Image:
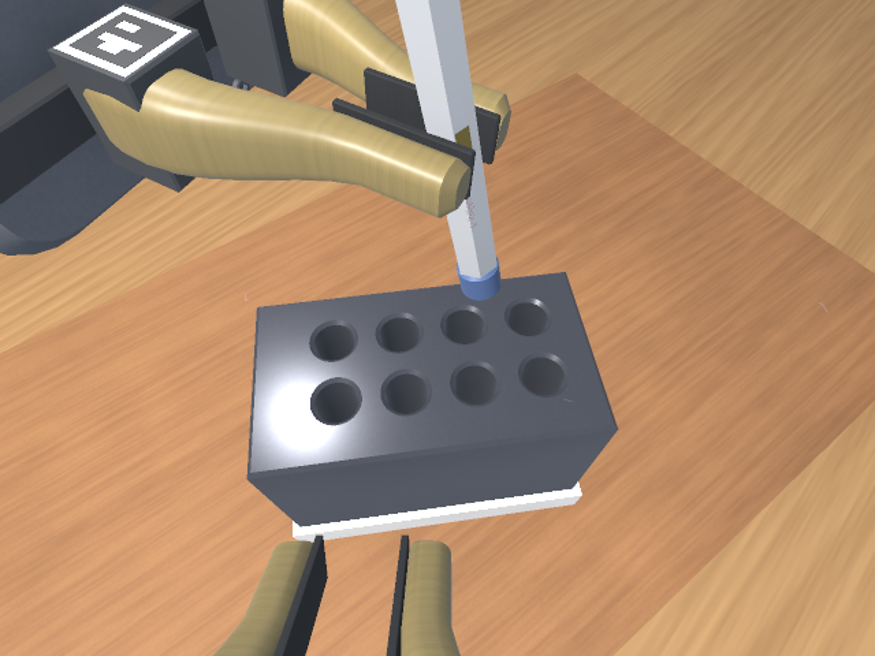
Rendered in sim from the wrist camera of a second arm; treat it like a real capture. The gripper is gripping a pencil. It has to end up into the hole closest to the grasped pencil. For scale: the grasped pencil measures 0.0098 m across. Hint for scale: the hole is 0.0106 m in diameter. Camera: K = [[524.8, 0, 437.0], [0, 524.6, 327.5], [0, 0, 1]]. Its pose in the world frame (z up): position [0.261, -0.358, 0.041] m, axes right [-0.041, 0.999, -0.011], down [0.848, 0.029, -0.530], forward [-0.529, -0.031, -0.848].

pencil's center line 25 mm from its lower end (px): [467, 212]
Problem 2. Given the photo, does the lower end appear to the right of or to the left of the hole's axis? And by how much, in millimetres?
3.5 mm right
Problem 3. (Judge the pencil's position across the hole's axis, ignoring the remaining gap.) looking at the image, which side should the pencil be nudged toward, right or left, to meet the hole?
left
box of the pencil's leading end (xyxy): [465, 273, 497, 299]
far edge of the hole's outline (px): [465, 308]
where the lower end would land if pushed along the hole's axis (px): [479, 312]
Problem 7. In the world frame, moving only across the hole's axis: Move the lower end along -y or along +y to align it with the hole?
-y
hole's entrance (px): [464, 324]
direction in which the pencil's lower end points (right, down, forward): [0.18, 0.54, 0.82]
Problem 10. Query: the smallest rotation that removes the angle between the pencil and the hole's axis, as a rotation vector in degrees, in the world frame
[-10, 1, 0]
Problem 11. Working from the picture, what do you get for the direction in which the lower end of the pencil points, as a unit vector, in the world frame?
[0.01, 0.17, -0.98]
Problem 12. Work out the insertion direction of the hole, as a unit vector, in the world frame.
[0.00, 0.00, -1.00]
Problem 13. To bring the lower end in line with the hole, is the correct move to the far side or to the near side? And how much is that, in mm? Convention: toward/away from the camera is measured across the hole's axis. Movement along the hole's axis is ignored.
4.2 mm to the near side
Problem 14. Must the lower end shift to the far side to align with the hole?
no
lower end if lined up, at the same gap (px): [465, 299]
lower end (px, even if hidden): [481, 286]
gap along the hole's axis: 11.5 mm
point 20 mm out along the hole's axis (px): [467, 277]
